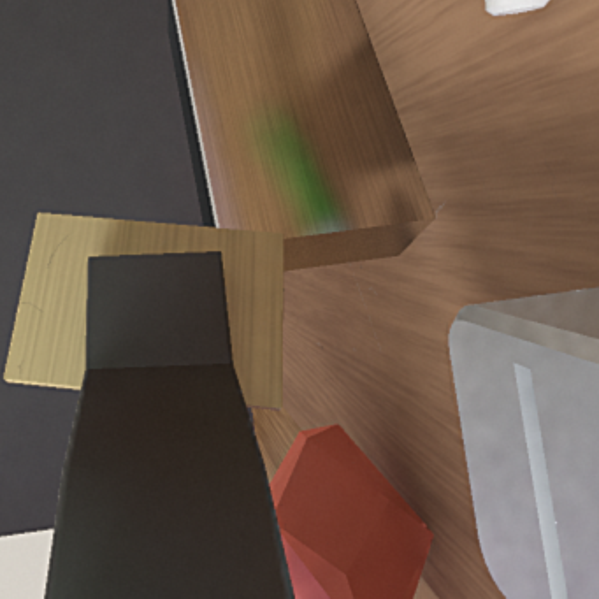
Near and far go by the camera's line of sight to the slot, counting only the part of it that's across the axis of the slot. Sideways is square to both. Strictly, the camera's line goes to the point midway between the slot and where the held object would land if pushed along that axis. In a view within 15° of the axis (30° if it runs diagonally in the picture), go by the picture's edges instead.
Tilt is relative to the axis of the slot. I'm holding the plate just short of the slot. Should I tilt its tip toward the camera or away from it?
Away from the camera.
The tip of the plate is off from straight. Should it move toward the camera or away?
away
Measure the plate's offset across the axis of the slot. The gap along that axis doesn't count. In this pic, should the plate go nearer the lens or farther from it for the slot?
Nearer
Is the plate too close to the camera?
No.
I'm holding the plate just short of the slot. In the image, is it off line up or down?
up
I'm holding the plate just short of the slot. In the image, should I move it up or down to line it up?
down
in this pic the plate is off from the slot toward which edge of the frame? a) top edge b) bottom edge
a
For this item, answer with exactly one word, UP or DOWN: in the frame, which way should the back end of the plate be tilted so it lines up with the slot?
DOWN
